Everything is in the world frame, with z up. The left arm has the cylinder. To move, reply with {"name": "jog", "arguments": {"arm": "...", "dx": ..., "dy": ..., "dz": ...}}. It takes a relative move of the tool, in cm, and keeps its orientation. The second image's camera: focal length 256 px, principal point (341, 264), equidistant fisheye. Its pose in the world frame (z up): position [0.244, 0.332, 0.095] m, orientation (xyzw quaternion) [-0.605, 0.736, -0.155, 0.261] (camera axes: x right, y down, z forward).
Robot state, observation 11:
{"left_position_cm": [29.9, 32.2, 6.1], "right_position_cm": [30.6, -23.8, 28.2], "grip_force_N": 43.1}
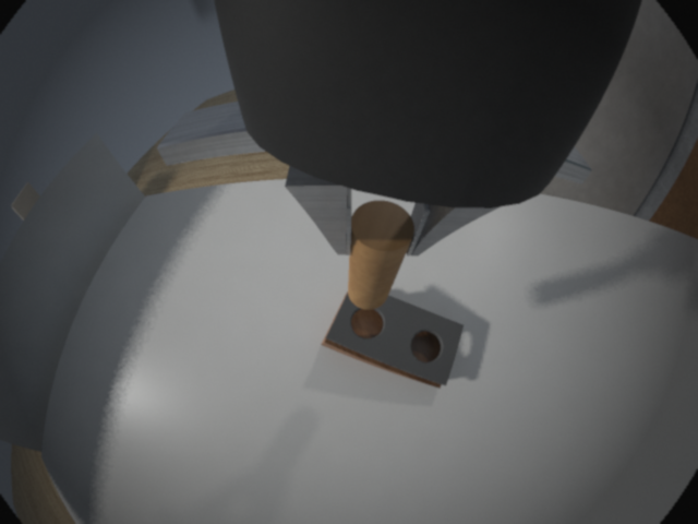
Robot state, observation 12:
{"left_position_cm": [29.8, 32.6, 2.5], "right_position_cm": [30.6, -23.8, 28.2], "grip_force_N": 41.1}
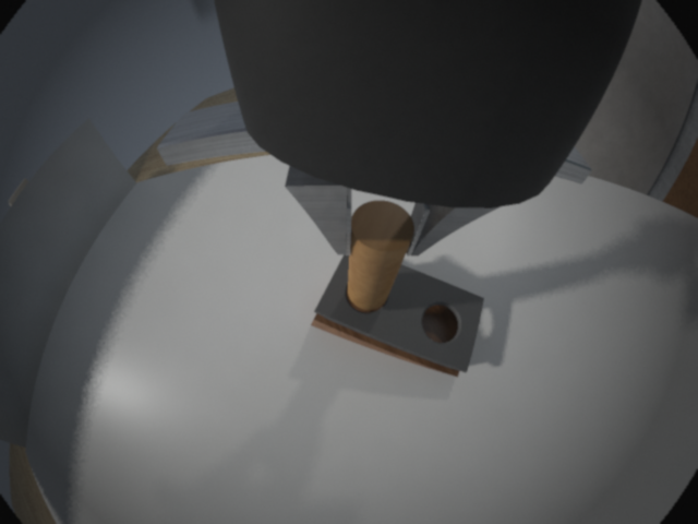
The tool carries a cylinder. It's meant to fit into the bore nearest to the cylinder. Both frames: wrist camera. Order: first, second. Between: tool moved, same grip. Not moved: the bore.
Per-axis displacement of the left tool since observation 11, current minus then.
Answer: [-0.1, 0.4, -3.6]

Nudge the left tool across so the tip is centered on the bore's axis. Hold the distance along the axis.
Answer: {"name": "jog", "arguments": {"arm": "left", "dx": 0.0, "dy": 0.0, "dz": 0.0}}
